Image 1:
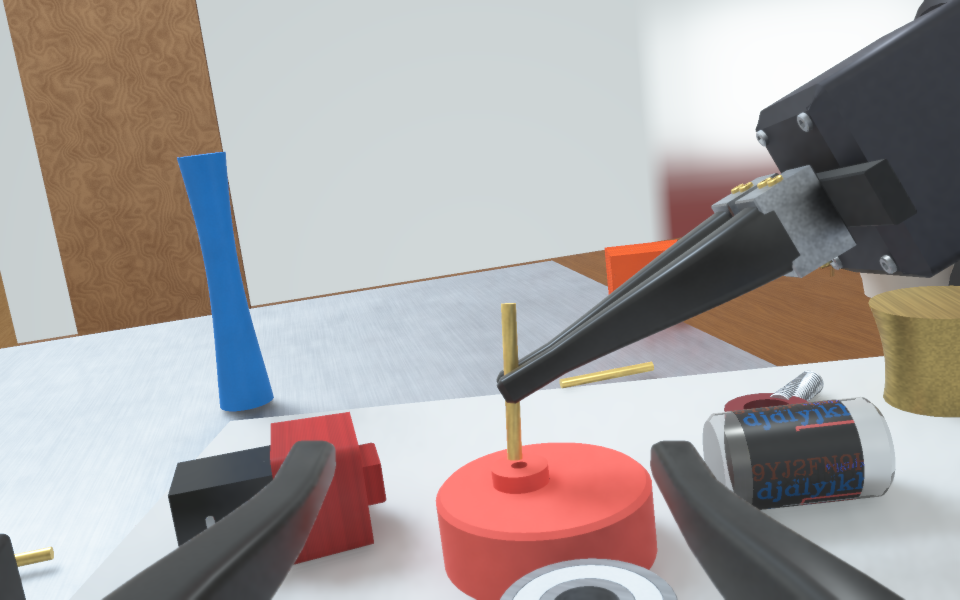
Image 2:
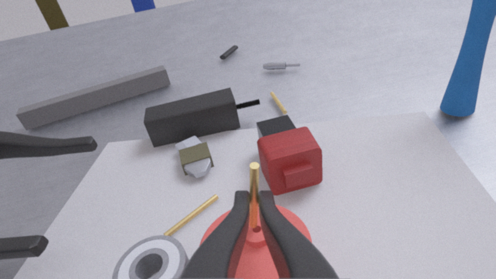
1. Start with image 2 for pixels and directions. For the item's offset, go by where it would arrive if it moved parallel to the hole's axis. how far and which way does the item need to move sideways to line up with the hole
1 mm right
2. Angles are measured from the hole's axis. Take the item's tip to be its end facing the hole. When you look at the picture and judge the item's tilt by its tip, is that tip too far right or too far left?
The tip is too far left.
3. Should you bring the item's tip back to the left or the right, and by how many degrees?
The right, 8.0°
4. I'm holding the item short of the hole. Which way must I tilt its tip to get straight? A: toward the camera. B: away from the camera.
A
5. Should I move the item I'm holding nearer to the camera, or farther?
I should move it nearer.
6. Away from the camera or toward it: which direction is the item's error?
Away from the camera.
